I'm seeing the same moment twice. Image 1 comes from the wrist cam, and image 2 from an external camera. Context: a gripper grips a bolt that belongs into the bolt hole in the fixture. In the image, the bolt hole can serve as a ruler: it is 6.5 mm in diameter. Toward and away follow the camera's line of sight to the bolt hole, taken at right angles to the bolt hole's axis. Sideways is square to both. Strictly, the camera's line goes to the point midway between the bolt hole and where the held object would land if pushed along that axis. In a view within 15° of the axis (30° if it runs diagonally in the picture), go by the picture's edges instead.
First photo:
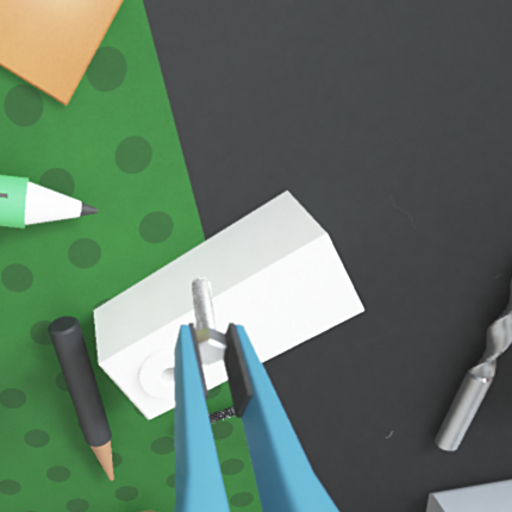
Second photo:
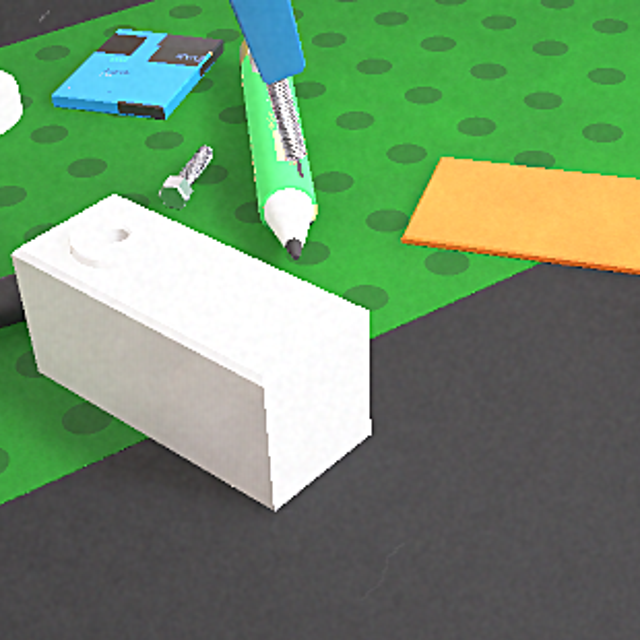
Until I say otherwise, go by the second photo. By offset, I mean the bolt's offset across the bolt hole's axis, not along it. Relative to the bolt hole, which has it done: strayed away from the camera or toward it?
away

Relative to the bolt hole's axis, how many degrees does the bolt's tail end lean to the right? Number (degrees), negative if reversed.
-10

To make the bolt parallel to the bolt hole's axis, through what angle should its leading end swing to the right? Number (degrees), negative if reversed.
-10

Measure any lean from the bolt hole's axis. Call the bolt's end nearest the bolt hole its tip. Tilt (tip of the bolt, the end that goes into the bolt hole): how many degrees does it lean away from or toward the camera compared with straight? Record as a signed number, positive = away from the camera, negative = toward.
-5°

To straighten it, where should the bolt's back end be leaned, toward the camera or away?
It should be leaned toward the camera.

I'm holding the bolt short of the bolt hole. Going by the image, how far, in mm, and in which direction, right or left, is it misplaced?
42.4 mm, right

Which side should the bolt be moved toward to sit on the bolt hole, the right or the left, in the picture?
left

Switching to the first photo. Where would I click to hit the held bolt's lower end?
(200, 283)

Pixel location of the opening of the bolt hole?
(170, 376)

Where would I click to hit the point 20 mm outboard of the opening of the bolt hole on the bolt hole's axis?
(181, 417)

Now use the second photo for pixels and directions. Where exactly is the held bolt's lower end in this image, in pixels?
(296, 156)

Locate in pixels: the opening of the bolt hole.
(114, 233)

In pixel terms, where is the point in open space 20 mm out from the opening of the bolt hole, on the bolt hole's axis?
(100, 153)

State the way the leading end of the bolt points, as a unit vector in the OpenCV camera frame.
[0.24, 0.76, 0.61]

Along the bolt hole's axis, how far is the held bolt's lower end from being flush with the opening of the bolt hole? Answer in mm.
12.9 mm

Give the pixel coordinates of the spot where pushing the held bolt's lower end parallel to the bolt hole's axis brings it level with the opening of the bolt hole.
(299, 207)

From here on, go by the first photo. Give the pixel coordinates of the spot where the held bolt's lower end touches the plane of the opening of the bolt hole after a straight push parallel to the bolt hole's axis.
(191, 261)

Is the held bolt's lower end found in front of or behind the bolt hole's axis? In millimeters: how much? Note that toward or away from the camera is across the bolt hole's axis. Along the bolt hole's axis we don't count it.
39.2 mm in front

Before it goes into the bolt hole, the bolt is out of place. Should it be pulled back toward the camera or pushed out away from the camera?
Pushed out
